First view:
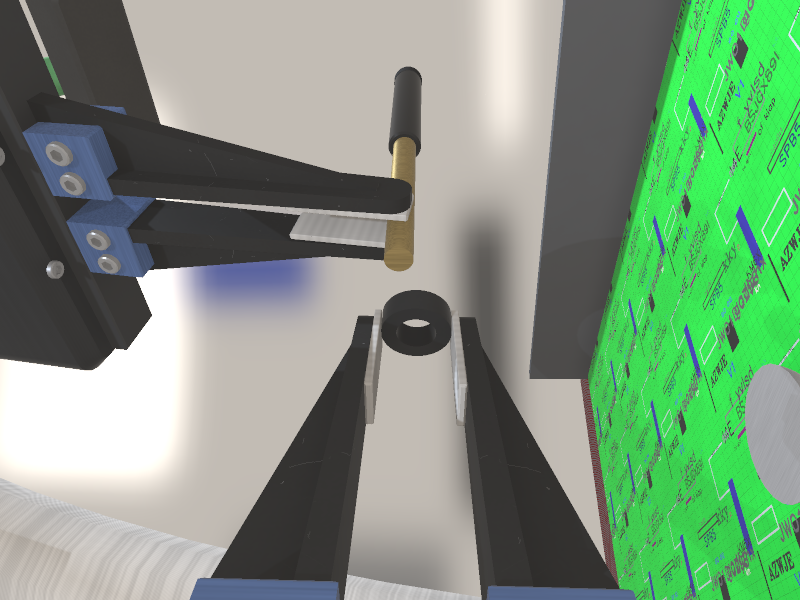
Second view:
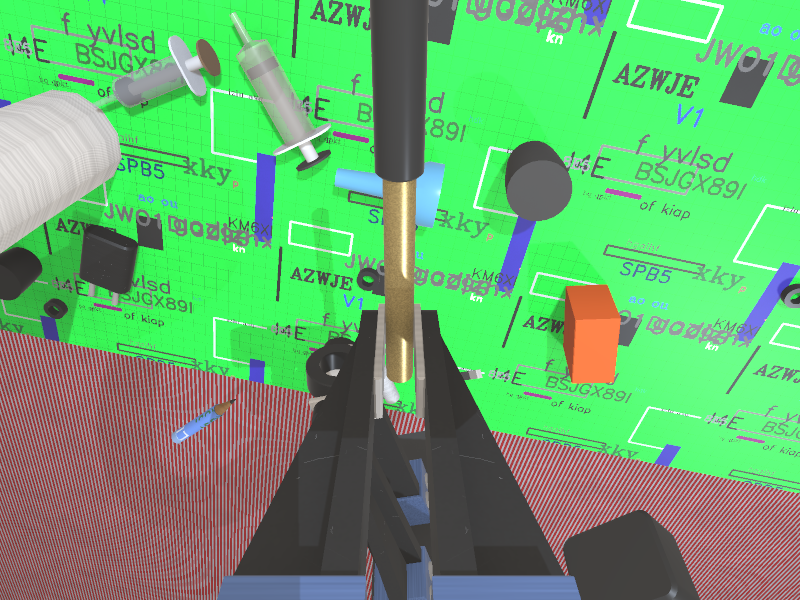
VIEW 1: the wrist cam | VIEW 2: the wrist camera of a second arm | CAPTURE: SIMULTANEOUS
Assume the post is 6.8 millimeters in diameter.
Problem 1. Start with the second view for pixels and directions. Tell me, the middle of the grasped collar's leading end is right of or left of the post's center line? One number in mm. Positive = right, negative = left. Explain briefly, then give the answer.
Leading end at (337, 363), post at (399, 373)
Gap along the axis ≈ 0.5 mm
Pushed straight on, it lands at (337, 362)
Its miss has a component of 61.3 px left
Scale that way ≈ 3.85 px/mm
Offset = 61.3 / 3.85 = 15.9 mm
Answer: -15.9

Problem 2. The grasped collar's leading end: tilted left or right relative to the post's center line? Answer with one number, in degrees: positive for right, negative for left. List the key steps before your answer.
Leading end at (337, 363)
10 mm back along its center line: (338, 390)
If it were straight, that would be at (340, 390)
The difference has a component of 1.7 px left
At about 3.66 px/mm, that's 1.7 / 3.66 = 0.5 mm
Its rear end leans asin(0.5 / 10) = 3° that way, so its leading end points right
Answer: +3

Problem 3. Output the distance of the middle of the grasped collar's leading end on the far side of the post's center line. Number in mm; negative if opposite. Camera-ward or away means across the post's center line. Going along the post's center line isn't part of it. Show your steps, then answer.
The second view: leading end at (337, 363), post at (399, 373)
The first view: leading end at (416, 313), post at (398, 259)
Let g be the gap along the axis, d the offset away from the second view's camera, and s the offset to the right in the second view
s ≈ -15.9 mm
In the second view it looks -2.6 mm out along the axis: 0.72 g - 0.69 d - 0.05 s = -2.6
In the first view it looks 5.1 mm across the axis (right is positive): 1.0 d + 0.02 s = 5.1
Solving: g = 0.5 mm, d = 5.4 mm
Answer: +5.4
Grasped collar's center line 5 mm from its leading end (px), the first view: (416, 328)
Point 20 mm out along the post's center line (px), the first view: (395, 320)
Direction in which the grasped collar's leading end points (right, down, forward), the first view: [0.04, -0.70, 0.71]
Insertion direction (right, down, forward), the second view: [0.00, -0.80, -0.60]
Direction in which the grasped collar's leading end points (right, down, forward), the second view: [0.04, -0.81, -0.59]
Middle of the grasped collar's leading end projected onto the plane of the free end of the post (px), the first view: (416, 312)
